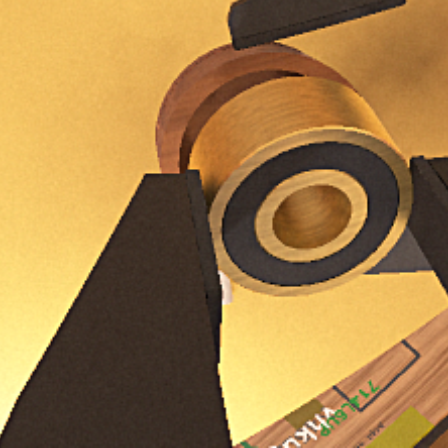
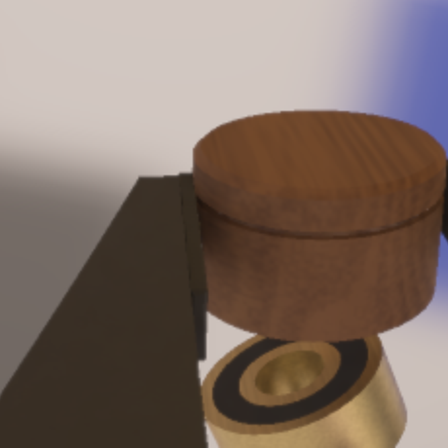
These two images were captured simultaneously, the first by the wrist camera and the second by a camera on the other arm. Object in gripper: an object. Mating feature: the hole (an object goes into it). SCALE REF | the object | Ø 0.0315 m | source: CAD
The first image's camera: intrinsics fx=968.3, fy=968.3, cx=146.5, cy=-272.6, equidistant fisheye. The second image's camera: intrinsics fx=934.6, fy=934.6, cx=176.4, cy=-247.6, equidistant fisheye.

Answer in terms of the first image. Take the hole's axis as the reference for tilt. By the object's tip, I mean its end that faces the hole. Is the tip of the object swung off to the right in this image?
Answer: No.
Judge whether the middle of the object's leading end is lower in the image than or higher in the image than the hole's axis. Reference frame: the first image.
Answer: Higher
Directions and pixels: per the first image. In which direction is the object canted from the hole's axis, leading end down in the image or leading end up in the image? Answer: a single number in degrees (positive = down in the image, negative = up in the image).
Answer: -20
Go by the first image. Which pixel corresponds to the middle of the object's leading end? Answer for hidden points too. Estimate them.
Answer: (287, 161)
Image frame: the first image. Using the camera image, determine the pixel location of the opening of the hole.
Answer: (270, 158)
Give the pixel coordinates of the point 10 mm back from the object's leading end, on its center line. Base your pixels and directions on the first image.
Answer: (302, 196)
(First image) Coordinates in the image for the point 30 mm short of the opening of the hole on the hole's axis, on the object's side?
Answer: (302, 200)
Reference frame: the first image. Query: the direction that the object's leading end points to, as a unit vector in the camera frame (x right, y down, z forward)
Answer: [-0.11, -0.13, 0.99]
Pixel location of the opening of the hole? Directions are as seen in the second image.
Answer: (313, 281)
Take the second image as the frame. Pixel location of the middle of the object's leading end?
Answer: (289, 372)
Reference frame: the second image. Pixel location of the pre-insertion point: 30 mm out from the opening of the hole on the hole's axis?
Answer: (303, 426)
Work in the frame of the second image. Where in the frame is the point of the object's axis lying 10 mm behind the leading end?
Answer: (307, 413)
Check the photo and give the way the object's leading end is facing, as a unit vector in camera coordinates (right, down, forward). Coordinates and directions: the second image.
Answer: [-0.35, -0.94, 0.05]
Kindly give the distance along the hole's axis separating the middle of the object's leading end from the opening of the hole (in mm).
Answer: 17.4
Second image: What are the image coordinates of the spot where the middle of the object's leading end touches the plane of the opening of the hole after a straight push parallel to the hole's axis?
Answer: (294, 284)
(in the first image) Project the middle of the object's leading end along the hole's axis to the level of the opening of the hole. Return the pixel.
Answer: (270, 140)
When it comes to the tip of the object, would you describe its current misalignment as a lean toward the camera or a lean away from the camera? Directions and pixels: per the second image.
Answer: Toward
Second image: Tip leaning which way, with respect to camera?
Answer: Toward the camera.
